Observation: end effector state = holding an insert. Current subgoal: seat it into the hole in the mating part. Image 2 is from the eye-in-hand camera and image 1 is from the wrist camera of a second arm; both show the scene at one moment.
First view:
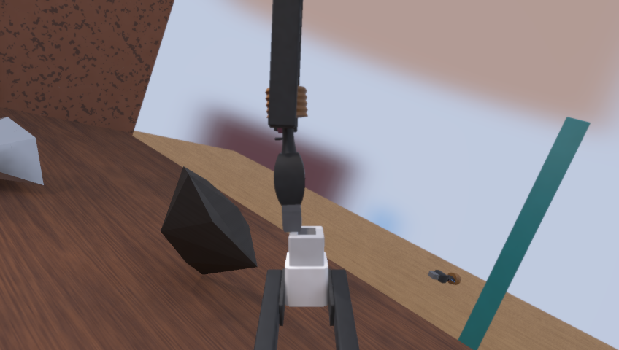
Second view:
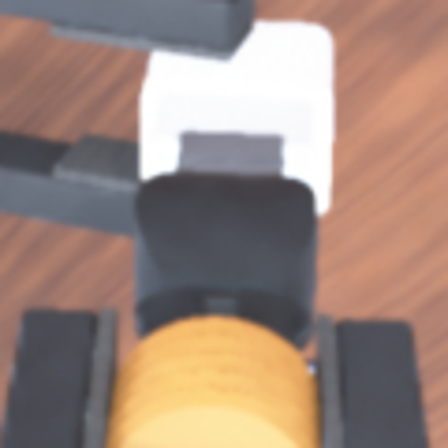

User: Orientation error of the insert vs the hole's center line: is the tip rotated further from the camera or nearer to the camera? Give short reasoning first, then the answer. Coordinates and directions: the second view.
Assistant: If it were straight, the insert would be seen about 28° from end-on
It's seen about 26° from end-on
Its tail end leans 28 - 26 = 2° nearer to the camera, so its tip points further from the camera
=> Further
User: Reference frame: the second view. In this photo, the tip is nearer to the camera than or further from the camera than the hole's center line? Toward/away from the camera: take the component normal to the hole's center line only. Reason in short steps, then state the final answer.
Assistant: The second view: tip at [232, 158], hole at [229, 203]
The first view: tip at [292, 229], hole at [306, 230]
Let g be the gap along the axis, d the offset away from the second view's camera, and s the offset to the right in the second view
s ≈ -0.3 mm
In the second view it looks -4.3 mm out along the axis: 0.5 g + 0.87 d = -4.3
In the first view it looks 0.7 mm out along the axis: 0.96 g - 0.02 d + 0.26 s = 0.7
Solving: g = 0.7 mm, d = -5.3 mm
=> Nearer
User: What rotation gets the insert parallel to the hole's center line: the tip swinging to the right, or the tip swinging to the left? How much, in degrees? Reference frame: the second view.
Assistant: Right, 1°
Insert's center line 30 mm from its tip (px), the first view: [289, 151]
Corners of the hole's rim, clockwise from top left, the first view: [297, 227], [315, 227], [316, 234], [296, 234]
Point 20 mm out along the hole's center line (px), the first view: [306, 179]
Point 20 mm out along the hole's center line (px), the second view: [217, 316]
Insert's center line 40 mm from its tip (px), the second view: [217, 388]
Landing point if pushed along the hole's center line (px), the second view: [232, 155]
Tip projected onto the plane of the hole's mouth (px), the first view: [292, 230]
